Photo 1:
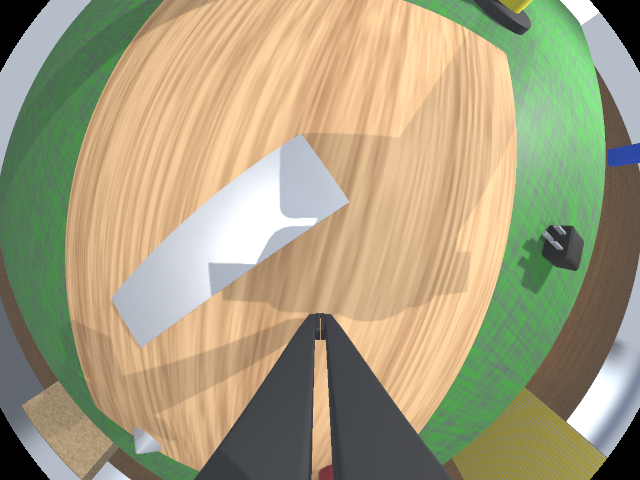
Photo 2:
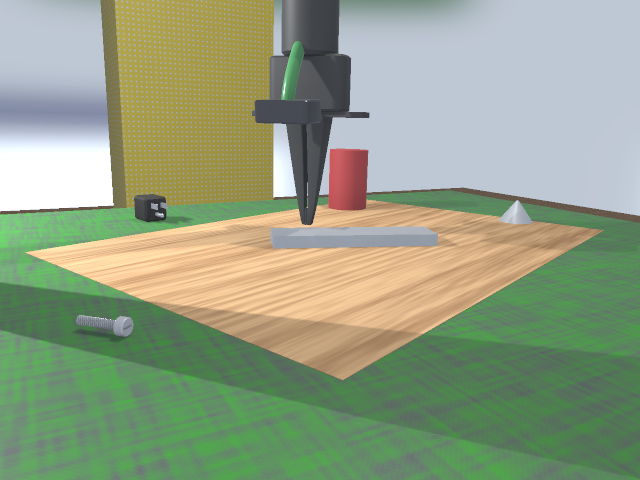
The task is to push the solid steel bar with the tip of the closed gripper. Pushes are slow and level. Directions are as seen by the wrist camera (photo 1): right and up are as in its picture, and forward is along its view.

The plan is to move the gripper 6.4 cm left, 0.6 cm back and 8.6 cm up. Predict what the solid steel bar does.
It slides, and turns counterclockwise by about 40° (seen from above).

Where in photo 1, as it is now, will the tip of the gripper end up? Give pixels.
(206, 160)

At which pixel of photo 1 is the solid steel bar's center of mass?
(198, 260)

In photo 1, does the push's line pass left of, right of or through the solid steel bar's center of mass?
Right of it
